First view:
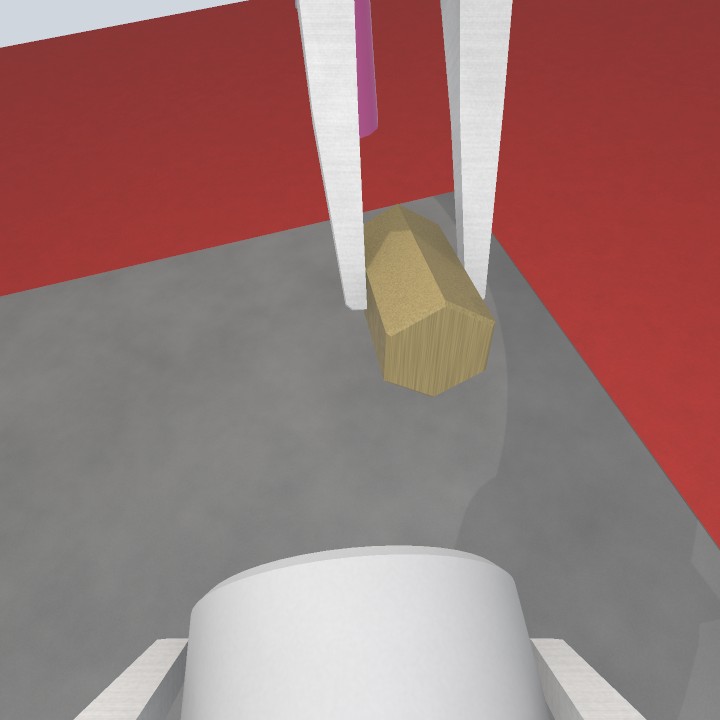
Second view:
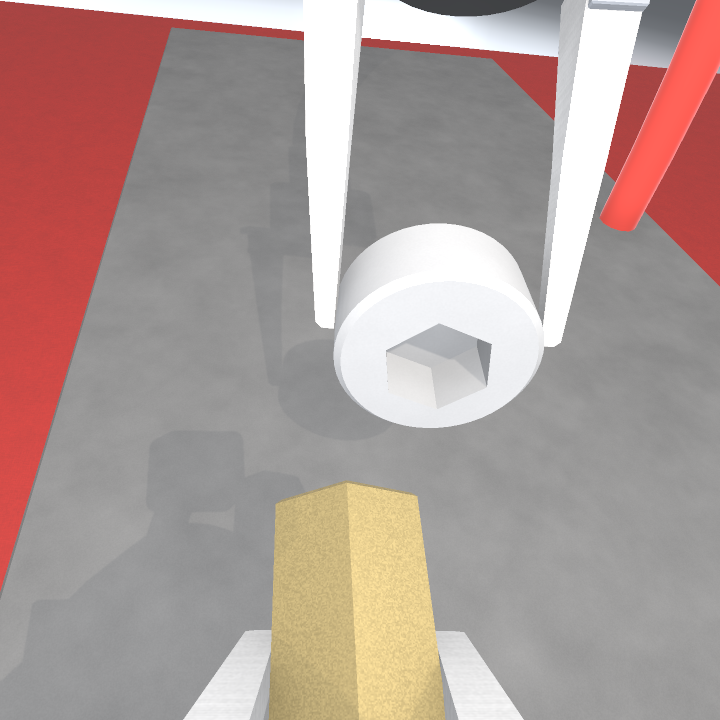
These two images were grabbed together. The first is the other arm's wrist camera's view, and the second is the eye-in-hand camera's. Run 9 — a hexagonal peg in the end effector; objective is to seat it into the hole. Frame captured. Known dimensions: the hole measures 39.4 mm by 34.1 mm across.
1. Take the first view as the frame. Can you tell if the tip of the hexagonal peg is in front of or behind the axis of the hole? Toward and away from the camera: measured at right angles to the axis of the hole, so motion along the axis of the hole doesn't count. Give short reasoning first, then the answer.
The first view: tip at [439, 354], hole at [354, 601]
The second view: tip at [346, 510], hole at [437, 369]
Let g be the gap along the axis, d the offset away from the first view's camera, and s the offset to the right in the first view
s ≈ 30.7 mm
In the first view it looks 61.8 mm out along the axis: 0.97 g - 0.24 d + 0.03 s = 61.8
In the second view it looks 29.6 mm out along the axis: 0.69 g + 0.67 d - 0.27 s = 29.6
Solving: g = 61.2 mm, d = -6.4 mm
Answer: in front

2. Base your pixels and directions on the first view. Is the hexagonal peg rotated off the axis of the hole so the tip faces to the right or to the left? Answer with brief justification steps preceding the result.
Tip at [439, 354]
50 mm back along its center line: [401, 265]
If it were straight, that would be at [412, 242]
The difference has a component of 13.5 px to the left
At about 2.87 px/mm, that's 13.5 / 2.87 = 4.7 mm
Its rear end leans asin(4.7 / 50) = 5° that way, so its tip points to the right
Answer: right

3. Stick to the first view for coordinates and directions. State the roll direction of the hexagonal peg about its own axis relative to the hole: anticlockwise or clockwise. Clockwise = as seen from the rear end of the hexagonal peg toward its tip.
clockwise

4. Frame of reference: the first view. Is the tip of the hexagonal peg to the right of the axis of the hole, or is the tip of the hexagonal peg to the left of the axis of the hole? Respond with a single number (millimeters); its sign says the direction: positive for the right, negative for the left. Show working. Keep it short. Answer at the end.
Tip at [439, 354], hole at [354, 601]
Gap along the axis ≈ 61.2 mm
Pushed straight in, it lands at [490, 574]
Its miss has a component of 139.0 px to the right
Scale that way ≈ 4.52 px/mm
Offset = 139.0 / 4.52 = 30.8 mm
Answer: 30.8

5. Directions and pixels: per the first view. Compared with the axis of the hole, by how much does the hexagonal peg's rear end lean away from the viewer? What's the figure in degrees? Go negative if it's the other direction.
10

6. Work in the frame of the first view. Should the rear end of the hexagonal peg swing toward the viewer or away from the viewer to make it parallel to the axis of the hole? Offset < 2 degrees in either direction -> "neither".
toward

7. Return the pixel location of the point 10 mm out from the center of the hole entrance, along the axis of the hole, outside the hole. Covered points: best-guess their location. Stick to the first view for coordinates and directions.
[350, 557]

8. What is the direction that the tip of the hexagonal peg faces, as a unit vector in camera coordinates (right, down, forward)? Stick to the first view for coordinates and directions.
[0.16, 0.64, -0.75]

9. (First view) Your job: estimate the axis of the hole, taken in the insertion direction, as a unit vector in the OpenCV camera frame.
[0.09, 0.78, -0.62]

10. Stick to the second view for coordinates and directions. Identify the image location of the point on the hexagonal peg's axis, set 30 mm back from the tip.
[354, 653]

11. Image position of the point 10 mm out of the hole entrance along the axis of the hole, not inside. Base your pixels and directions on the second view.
[441, 390]

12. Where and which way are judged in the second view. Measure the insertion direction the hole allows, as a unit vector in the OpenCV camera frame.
[0.00, -0.67, 0.74]

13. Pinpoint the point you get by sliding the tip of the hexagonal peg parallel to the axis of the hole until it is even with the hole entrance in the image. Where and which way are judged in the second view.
[350, 343]

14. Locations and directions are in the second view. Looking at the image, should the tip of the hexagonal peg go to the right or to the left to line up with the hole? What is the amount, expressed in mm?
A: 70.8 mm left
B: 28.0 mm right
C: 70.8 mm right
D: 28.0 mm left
B

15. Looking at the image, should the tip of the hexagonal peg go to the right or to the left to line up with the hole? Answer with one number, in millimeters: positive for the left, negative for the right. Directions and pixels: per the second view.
-28.0

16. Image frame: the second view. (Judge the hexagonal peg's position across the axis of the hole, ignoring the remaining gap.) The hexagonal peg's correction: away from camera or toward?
Away from the camera.
